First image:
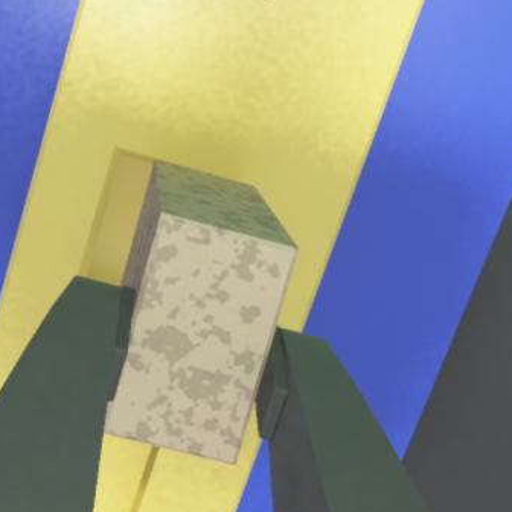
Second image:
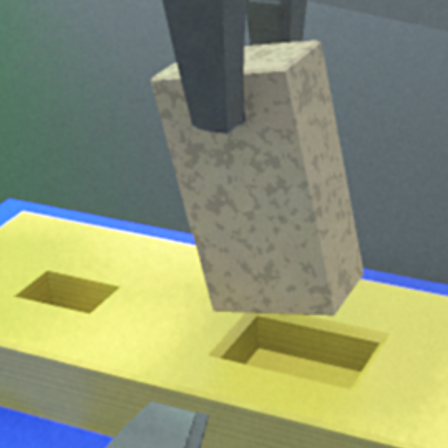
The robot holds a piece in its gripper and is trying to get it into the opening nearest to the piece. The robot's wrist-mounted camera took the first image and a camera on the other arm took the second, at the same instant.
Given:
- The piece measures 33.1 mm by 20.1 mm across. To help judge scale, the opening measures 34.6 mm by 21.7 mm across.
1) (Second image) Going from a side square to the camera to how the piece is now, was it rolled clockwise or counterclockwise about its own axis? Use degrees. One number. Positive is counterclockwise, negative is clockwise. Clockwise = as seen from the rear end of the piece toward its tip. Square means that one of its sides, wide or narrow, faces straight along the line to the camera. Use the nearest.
-29
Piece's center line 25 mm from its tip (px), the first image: (187, 283)
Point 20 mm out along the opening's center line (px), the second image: (298, 275)
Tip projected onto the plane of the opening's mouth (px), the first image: (182, 233)
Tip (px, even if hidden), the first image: (182, 252)
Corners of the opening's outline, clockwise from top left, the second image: (256, 309), (380, 336), (349, 384), (218, 352)
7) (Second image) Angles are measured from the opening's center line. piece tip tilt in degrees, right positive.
10
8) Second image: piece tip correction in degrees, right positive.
-10
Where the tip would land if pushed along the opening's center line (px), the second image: (290, 328)
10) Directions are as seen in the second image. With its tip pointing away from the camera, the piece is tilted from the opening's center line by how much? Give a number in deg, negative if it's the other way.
-4
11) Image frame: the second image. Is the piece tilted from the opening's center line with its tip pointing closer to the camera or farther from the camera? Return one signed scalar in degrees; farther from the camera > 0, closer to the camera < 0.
-4
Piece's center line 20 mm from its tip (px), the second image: (272, 222)
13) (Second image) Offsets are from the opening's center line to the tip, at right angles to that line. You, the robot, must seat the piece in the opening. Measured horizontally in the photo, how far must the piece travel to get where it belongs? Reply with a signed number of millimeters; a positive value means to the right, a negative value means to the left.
+2 mm
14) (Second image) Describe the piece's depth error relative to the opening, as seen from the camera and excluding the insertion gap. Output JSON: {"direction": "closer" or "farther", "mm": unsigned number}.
{"direction": "farther", "mm": 7}
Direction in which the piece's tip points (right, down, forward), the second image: [0.18, 0.86, 0.47]
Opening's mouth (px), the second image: (300, 344)
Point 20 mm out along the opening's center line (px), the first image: (145, 289)
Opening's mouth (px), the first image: (149, 249)
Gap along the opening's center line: 10 mm
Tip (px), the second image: (289, 294)
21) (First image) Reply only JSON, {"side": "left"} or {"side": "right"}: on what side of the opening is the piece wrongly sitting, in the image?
{"side": "right"}
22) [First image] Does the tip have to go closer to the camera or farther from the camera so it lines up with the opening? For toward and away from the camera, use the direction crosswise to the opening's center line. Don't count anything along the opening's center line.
Farther
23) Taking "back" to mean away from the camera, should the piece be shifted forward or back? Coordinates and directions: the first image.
back
